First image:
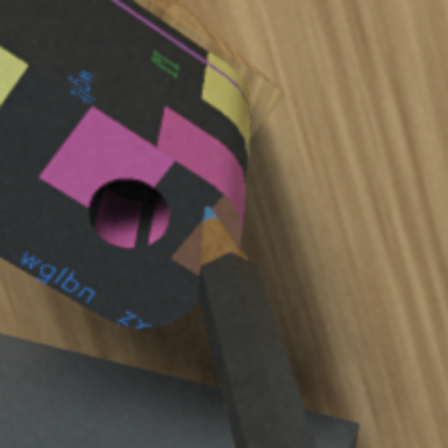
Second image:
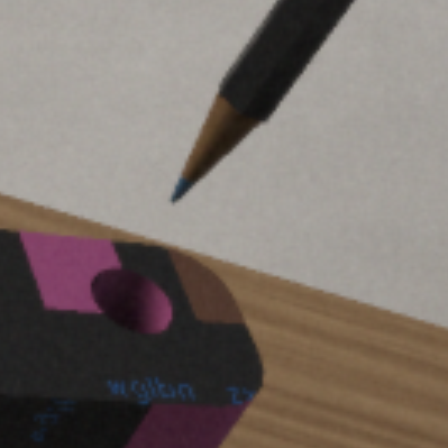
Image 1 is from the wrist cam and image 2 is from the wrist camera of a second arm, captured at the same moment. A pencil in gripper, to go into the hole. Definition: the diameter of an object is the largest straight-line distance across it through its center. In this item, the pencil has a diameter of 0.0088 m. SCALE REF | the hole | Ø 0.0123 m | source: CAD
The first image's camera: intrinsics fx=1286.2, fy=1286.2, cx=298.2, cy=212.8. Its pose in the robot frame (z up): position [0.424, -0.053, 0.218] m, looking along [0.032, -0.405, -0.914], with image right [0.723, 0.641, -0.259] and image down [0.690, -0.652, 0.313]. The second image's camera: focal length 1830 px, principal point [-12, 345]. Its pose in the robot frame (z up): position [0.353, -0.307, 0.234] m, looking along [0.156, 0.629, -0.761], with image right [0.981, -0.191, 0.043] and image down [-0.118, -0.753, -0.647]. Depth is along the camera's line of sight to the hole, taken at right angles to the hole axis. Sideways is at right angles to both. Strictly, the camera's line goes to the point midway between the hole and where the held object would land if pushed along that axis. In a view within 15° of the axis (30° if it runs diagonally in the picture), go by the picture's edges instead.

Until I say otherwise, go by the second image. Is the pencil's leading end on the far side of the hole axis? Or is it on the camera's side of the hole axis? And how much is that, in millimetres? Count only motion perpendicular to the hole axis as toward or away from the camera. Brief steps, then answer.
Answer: The second image: leading end at [172, 201], hole at [131, 300]
The first image: leading end at [207, 209], hole at [128, 213]
Let g be the gap along the axis, d the offset away from the second image's camera, and s the offset to the right in the second image
s ≈ -2.1 mm
In the second image it looks 14.8 mm out along the axis: 0.79 g + 0.61 d = 14.8
In the first image it looks 10.8 mm across the axis (right is positive): 0.87 d + 0.49 s = 10.8
Solving: g = 8.2 mm, d = 13.6 mm
So: 13.6 mm to the far side
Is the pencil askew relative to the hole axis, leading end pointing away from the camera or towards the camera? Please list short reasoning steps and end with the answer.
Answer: Leading end at [172, 201]
30 mm back along its center line: [294, 30]
If it were straight, that would be at [270, 36]
The difference has a component of 21.5 px away from the camera
At about 3.74 px/mm, that's 21.5 / 3.74 = 5.7 mm
Its back end leans asin(5.7 / 30) = 11° that way, so its leading end points towards the camera
So: Towards
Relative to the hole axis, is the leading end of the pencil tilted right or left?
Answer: Left
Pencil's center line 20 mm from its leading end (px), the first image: [230, 288]
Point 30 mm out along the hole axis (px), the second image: [228, 139]
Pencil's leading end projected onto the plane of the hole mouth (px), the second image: [148, 242]
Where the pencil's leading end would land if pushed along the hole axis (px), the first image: [211, 181]
